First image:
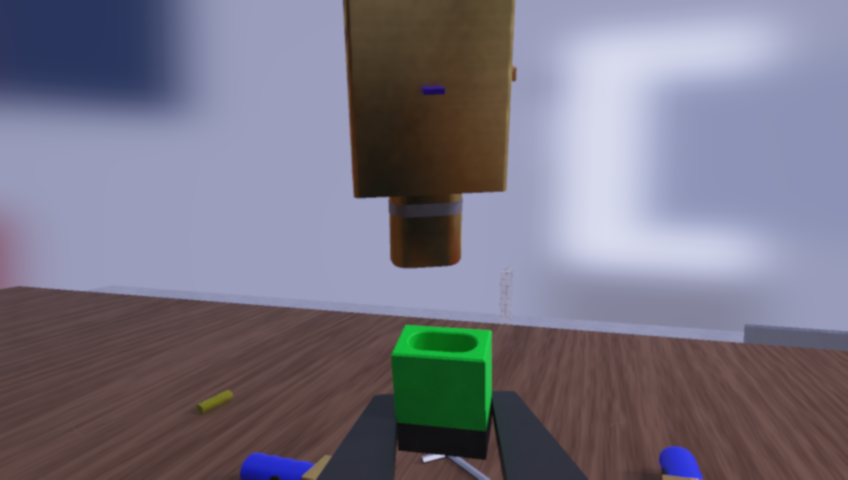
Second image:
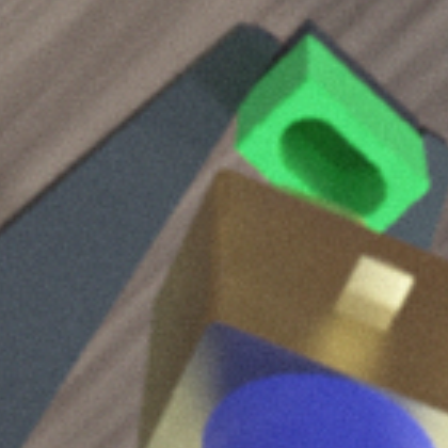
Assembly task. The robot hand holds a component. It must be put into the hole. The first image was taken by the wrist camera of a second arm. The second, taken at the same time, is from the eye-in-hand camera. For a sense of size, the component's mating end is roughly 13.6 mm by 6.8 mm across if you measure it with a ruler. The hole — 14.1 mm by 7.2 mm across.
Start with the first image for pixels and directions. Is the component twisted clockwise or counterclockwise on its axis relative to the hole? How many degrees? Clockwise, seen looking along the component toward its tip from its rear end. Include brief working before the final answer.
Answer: Across its tip, its midline runs from (392, 262) to (459, 258)
Matched to the hole, that would run from (393, 258) to (459, 263)
So it's rolled about 19° counterclockwise
Final answer: counterclockwise, 19 deg

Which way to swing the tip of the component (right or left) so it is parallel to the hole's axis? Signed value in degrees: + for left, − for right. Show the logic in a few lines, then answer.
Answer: Tip at (426, 260)
30 mm back along its center line: (425, 100)
If it were straight, that would be at (418, 100)
The difference has a component of 6.8 px right
At about 5.81 px/mm, that's 6.8 / 5.81 = 1.2 mm
Its rear end leans asin(1.2 / 30) = 2° that way, so its tip points left
Final answer: -2

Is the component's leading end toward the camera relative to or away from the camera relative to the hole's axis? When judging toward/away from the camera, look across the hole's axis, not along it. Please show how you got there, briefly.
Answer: The first image: tip at (426, 260), hole at (442, 341)
The second image: tip at (307, 224), hole at (331, 168)
Let g be the gap along the axis, d the offset away from the first image's camera, and s the offset to the right in the first image
s ≈ -2.5 mm
In the first image it looks 15.2 mm out along the axis: 0.86 g + 0.52 d + 0.01 s = 15.2
In the second image it looks 5.7 mm out along the axis: 0.35 g - 0.78 d + 0.52 s = 5.7
Solving: g = 18.2 mm, d = -0.8 mm
Final answer: toward
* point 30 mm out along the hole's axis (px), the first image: (436, 200)
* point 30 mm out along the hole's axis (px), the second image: (333, 276)
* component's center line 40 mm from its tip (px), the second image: (319, 419)
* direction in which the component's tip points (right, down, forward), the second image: [0.04, -0.34, 0.94]
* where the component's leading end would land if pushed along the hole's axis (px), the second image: (308, 163)
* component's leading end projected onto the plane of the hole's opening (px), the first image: (430, 343)

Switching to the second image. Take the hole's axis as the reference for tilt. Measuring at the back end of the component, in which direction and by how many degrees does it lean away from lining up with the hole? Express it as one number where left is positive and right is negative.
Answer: -2°

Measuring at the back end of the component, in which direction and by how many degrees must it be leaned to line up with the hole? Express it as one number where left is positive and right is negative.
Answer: +2°

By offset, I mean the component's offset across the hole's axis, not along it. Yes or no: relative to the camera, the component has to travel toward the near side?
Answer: No

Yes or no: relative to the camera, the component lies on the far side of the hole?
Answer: No
